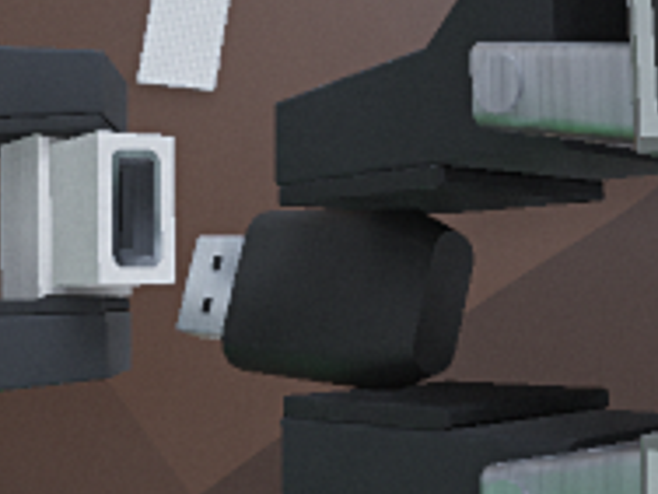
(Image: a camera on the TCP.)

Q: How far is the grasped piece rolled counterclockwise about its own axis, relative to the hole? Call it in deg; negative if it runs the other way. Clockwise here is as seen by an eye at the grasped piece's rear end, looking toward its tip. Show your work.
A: Across its tip, its midline runs from [189, 334] to [211, 241]
Matched to the hole, that would run from [200, 335] to [200, 239]
So it's rolled about 16° clockwise
Answer: -16

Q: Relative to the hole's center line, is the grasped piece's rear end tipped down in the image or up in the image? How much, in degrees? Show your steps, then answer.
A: Tip at [200, 287]
30 mm back along its center line: [360, 297]
If it were straight, that would be at [359, 281]
The difference has a component of 16.1 px down in the image
At about 9.54 px/mm, that's 16.1 / 9.54 = 1.7 mm
Its rear end leans asin(1.7 / 30) = 3° that way, so its tip points up in the image
Answer: down, 3 degrees

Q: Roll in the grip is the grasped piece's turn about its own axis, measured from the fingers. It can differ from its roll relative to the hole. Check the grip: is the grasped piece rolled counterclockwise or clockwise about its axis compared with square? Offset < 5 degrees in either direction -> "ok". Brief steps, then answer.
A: Across its tip, its midline runs from [189, 334] to [211, 241]
Square in the fingers, that would run from [200, 335] to [200, 239]
So it's rolled about 16° clockwise
Answer: clockwise

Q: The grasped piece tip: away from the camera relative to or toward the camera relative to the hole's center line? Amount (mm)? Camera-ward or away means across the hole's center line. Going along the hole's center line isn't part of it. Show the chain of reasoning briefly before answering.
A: Tip at [200, 287], hole at [136, 208]
Gap along the axis ≈ 1.0 mm
Pushed straight in, it lands at [195, 287]
Its miss has a component of 51.5 px away from the camera
Scale that way ≈ 6.83 px/mm
Offset = 51.5 / 6.83 = 7.5 mm
Answer: away, 7.5 mm

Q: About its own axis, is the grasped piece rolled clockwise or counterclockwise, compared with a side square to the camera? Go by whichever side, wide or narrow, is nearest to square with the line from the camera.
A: clockwise

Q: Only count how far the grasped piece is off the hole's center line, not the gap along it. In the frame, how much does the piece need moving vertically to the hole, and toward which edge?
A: 10.5 mm, toward the top edge

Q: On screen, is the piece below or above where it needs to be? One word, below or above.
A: below
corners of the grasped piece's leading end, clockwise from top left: [197, 236], [225, 246], [203, 338], [174, 330]
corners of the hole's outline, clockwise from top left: [118, 156], [153, 158], [154, 259], [120, 259]
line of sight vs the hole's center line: 31 degrees
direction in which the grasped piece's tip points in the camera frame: [-0.64, -0.07, 0.76]
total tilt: 3 degrees
